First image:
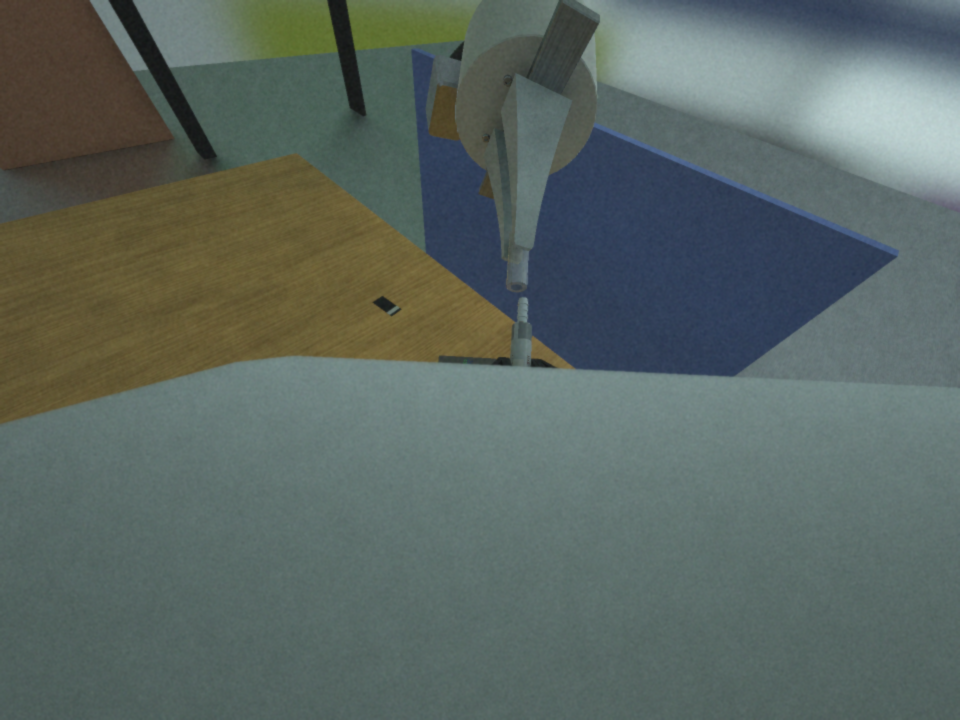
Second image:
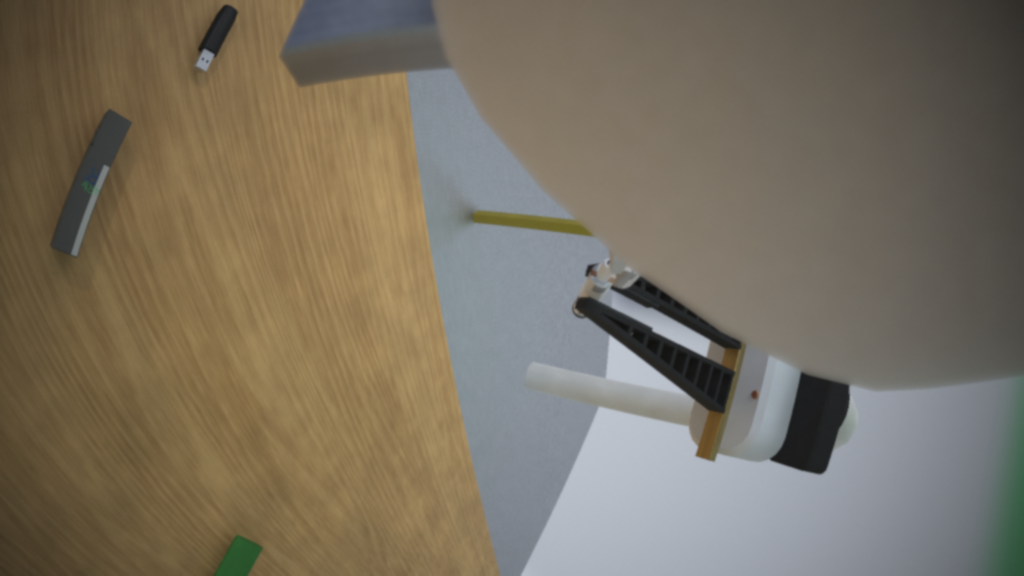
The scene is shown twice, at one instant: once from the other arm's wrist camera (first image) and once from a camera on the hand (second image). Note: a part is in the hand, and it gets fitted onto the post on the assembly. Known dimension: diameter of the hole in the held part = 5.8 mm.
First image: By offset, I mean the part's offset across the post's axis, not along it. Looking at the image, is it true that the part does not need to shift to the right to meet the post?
No
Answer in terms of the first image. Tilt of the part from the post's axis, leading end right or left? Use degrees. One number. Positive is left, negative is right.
0
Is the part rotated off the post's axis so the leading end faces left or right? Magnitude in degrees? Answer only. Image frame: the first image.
0°
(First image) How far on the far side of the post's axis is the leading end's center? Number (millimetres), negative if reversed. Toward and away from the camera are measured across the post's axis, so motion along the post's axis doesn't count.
-4.2
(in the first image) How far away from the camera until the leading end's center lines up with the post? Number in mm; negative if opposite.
4.2
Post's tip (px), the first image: [523, 299]
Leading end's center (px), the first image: [516, 287]
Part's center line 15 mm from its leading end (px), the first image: [518, 261]
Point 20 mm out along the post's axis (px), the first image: [524, 264]
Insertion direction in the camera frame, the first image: [-0.07, 0.95, -0.29]
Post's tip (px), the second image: [610, 263]
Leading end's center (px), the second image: [621, 273]
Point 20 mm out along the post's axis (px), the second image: [623, 243]
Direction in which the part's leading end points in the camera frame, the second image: [0.02, 0.24, 0.97]
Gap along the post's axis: 4.2 mm
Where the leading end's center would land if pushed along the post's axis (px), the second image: [618, 277]
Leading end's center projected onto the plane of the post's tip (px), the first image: [516, 294]
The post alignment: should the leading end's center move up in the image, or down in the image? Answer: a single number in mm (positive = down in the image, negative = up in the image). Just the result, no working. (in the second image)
-4.9
